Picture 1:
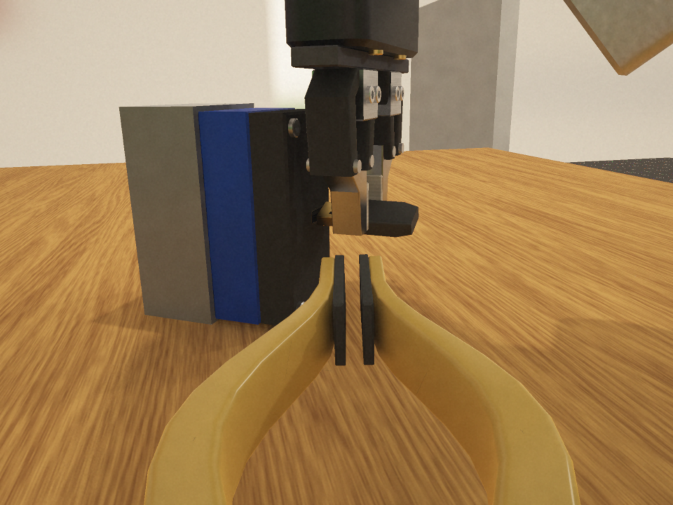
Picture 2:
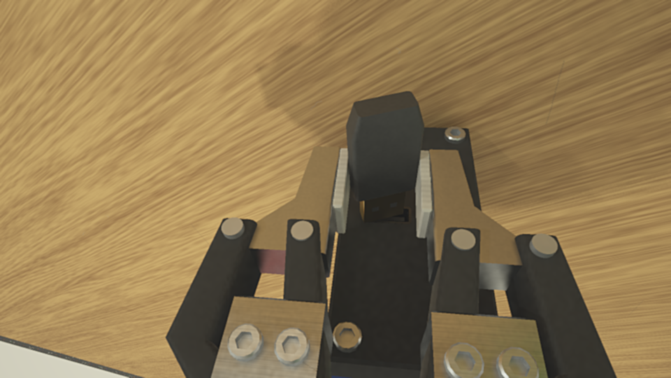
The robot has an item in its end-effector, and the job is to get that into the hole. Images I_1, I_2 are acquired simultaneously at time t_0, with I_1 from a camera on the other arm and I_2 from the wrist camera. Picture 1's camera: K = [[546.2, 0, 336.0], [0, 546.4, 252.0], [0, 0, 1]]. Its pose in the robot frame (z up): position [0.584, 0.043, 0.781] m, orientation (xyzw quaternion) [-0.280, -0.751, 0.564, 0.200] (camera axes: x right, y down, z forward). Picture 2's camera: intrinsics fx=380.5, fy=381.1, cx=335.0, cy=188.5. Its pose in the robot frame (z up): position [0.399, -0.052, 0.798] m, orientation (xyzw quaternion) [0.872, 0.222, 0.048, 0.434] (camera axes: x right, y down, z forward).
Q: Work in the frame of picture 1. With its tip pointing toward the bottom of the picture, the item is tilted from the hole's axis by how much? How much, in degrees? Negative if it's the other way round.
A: -1
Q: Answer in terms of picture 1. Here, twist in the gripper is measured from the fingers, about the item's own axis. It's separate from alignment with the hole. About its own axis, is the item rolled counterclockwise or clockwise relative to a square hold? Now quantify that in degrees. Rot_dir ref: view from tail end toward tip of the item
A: Counterclockwise, 20°
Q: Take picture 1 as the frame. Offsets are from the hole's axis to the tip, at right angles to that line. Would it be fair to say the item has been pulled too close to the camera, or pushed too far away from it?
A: pushed
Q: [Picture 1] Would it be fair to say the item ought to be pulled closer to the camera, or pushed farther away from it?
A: pulled
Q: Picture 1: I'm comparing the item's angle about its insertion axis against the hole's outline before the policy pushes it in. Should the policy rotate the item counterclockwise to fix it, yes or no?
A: No.
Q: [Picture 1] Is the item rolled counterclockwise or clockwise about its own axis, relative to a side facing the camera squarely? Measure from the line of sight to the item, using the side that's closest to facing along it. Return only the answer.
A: Counterclockwise
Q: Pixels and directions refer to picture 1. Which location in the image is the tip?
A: (321, 213)
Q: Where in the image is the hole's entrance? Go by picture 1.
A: (317, 214)
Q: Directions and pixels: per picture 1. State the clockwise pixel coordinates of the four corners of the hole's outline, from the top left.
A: (311, 212), (322, 206), (323, 217), (312, 223)
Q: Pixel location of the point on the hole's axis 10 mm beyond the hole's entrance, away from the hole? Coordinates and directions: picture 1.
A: (340, 216)
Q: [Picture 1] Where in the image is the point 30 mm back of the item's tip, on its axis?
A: (391, 218)
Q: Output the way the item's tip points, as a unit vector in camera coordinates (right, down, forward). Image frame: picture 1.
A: [-0.94, -0.10, 0.33]
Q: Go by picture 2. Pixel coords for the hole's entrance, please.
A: (387, 214)
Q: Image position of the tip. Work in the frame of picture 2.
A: (381, 212)
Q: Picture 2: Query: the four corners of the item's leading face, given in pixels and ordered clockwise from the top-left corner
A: (359, 211), (398, 202), (403, 214), (364, 223)
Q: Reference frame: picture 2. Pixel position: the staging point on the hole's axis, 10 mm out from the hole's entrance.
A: (389, 193)
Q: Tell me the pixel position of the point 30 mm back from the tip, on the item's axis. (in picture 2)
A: (384, 137)
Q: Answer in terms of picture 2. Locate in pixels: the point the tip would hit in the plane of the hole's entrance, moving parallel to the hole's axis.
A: (381, 214)
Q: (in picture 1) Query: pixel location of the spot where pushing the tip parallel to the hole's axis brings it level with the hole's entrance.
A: (319, 213)
